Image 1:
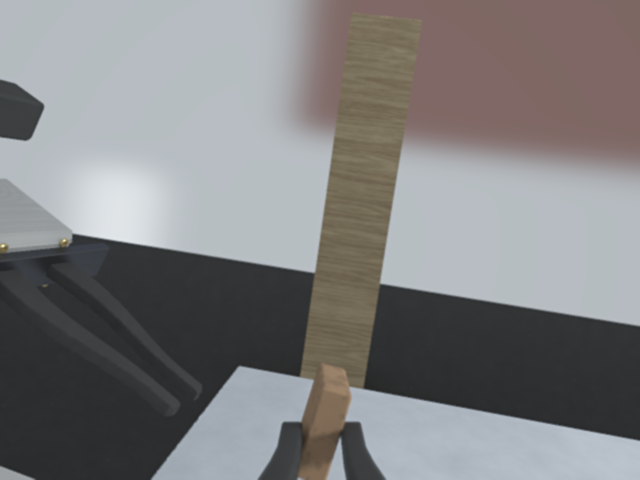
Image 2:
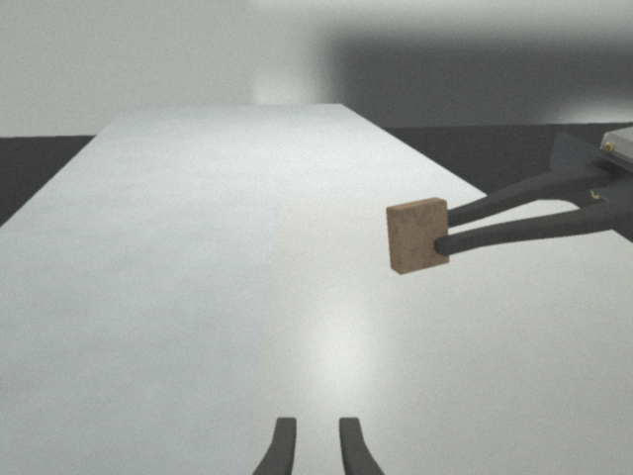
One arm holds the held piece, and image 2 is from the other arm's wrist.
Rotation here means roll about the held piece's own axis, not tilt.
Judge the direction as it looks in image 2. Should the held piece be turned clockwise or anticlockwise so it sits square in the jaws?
clockwise

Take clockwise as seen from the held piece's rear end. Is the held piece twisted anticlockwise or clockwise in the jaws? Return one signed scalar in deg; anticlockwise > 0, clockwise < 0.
-17.0

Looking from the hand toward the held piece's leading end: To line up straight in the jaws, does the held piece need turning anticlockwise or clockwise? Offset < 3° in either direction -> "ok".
anticlockwise
